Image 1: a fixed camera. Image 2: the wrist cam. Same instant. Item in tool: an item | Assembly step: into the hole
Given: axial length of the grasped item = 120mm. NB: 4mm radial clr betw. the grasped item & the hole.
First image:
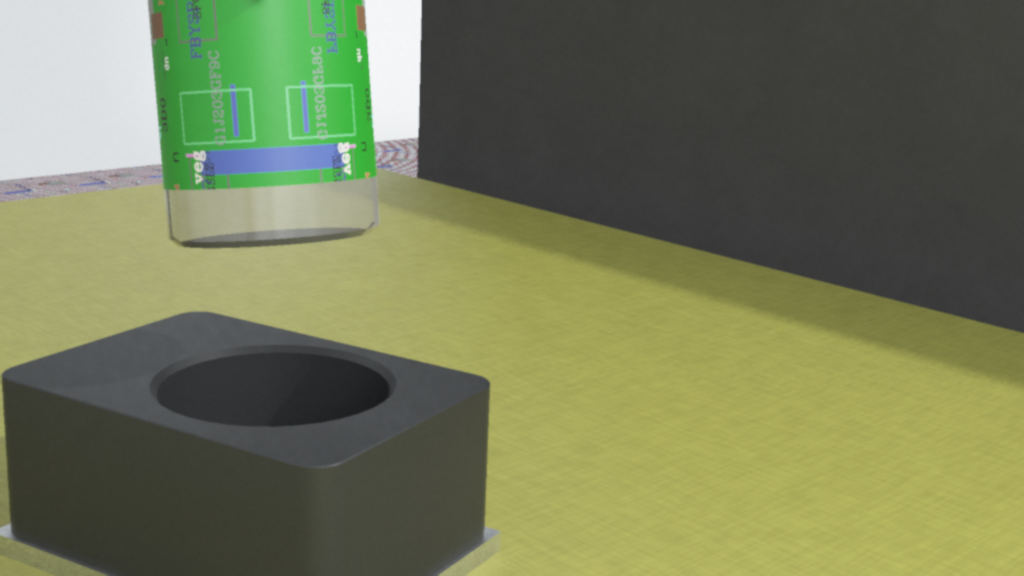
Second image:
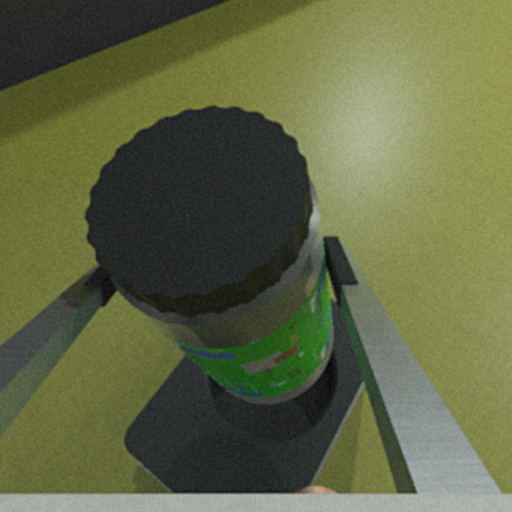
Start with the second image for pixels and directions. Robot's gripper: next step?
Swing the item's upper end 8 degrees to the right and 5 degrees further from the camera, pivoting on its bottom. Then push it straight in.
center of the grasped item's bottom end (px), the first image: [275, 237]
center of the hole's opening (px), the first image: [274, 382]
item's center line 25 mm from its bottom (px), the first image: [269, 151]
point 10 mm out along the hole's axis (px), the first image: [274, 350]
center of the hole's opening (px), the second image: [270, 366]
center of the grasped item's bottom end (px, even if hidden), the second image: [268, 333]
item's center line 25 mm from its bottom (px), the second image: [259, 315]
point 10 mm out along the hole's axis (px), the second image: [270, 360]
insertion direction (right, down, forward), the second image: [0.00, 0.65, 0.76]
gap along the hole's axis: 44 mm
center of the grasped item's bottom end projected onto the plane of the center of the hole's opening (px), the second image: [269, 365]
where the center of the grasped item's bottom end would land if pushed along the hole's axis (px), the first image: [276, 381]
